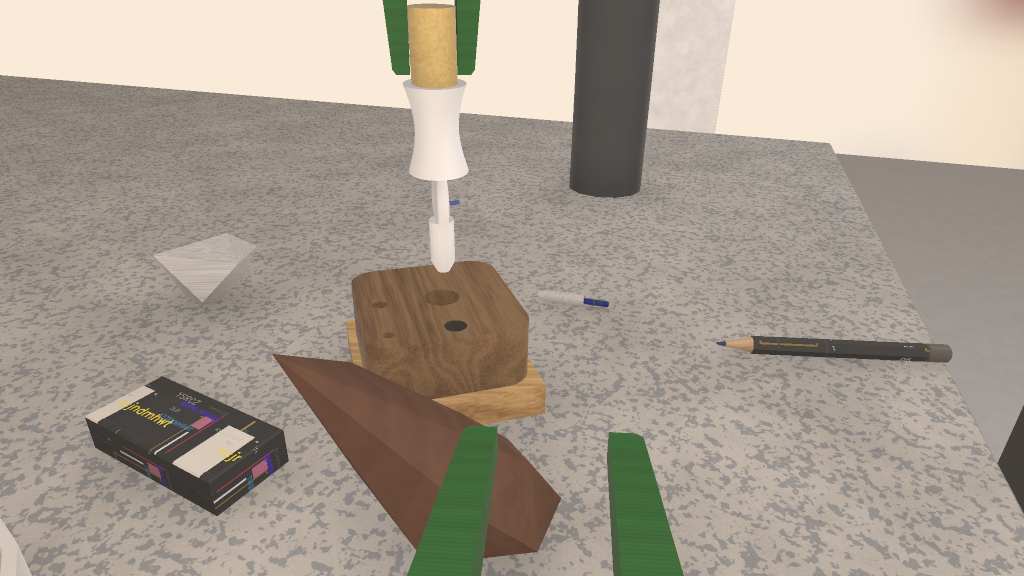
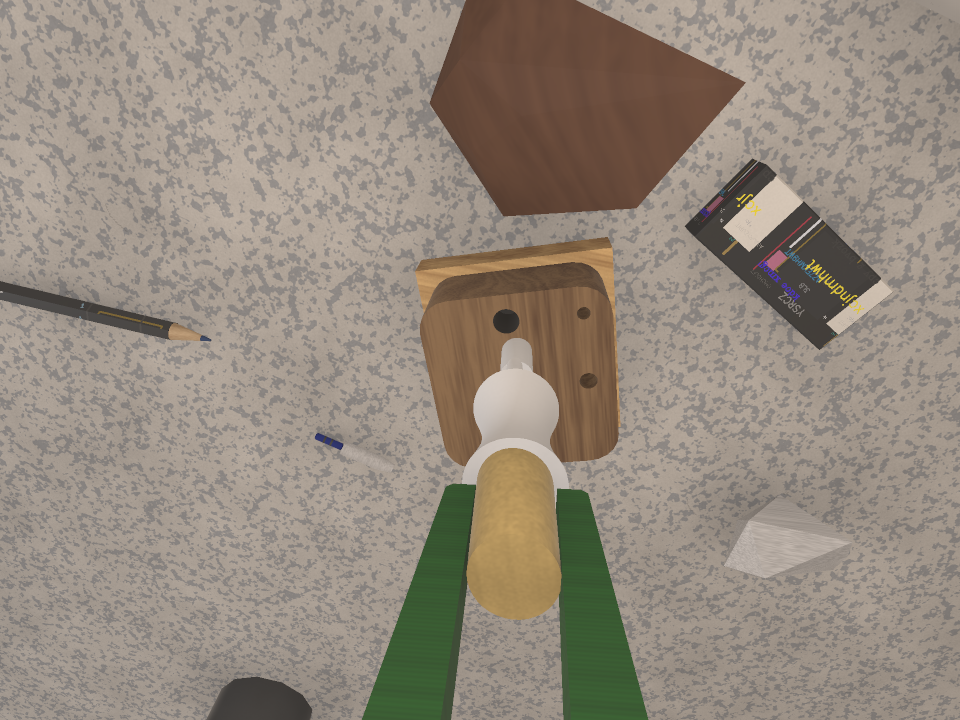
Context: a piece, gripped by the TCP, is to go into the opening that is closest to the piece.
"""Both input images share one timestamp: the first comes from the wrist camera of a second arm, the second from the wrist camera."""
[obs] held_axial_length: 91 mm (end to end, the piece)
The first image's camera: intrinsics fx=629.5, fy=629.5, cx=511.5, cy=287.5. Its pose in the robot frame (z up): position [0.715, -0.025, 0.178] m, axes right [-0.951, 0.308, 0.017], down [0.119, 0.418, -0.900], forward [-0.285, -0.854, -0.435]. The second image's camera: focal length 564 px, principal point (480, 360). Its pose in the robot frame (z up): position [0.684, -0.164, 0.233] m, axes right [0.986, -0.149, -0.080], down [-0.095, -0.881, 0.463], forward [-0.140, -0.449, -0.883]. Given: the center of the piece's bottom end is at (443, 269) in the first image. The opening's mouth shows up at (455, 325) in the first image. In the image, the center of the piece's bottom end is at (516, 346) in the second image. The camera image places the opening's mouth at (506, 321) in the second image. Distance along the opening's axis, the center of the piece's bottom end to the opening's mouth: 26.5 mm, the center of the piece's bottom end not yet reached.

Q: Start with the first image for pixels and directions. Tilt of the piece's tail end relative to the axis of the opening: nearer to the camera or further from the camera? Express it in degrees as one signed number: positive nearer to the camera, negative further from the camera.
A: 3
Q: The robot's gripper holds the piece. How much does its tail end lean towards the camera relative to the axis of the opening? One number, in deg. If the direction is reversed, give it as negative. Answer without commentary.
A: 3
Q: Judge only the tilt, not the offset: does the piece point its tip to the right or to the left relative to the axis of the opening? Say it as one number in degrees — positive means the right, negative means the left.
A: 1
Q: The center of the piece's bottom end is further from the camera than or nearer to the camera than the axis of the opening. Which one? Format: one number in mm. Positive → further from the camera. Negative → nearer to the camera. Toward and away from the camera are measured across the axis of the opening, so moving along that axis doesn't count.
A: -4
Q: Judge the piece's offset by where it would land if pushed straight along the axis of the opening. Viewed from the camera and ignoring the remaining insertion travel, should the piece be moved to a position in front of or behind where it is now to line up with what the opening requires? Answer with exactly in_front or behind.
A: behind
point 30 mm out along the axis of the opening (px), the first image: (453, 256)
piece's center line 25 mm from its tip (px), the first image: (440, 207)
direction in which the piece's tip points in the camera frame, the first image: [-0.01, 0.88, 0.48]
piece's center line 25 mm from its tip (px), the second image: (516, 384)
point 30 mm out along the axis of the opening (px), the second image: (502, 361)
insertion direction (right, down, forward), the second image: [0.08, -0.46, 0.88]
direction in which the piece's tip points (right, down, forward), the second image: [0.06, -0.42, 0.90]
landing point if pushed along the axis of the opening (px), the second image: (518, 312)
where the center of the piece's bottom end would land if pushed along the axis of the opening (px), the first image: (445, 330)
